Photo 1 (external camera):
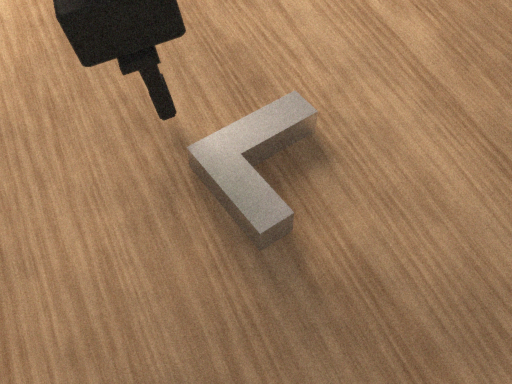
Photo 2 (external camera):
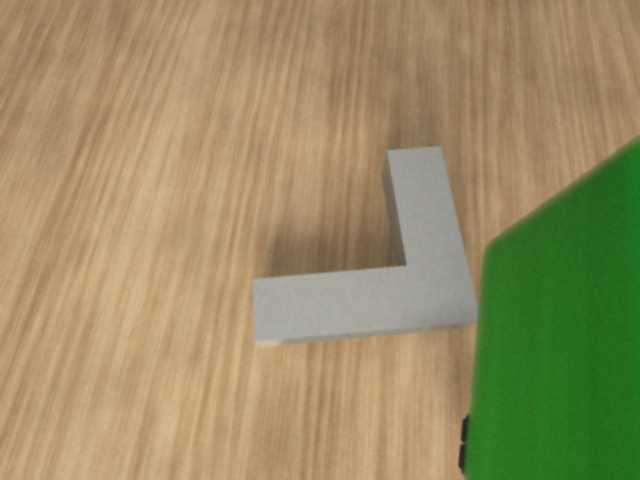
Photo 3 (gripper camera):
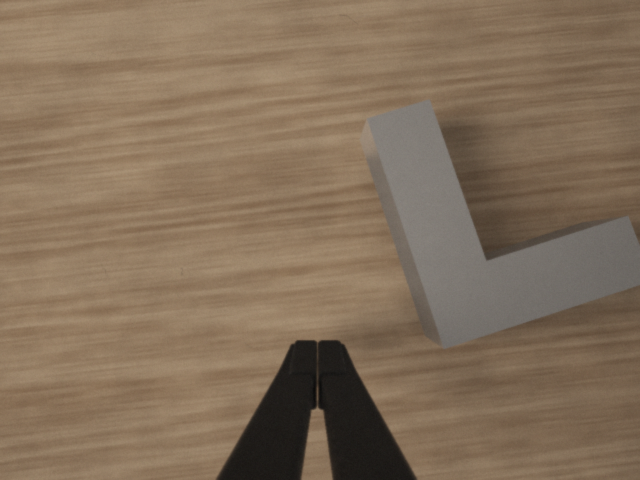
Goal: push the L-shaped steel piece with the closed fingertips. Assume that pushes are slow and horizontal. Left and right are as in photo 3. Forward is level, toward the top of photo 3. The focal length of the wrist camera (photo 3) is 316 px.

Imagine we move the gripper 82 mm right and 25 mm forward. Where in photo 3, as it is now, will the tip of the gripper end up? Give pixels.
(523, 290)

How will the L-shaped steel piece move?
It slides, and turns counterclockwise by about 40° (seen from above).

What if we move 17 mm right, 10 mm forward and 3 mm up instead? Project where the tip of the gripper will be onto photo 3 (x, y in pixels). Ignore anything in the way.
(362, 332)

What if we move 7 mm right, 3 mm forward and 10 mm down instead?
(334, 341)

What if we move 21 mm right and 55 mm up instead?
(412, 430)
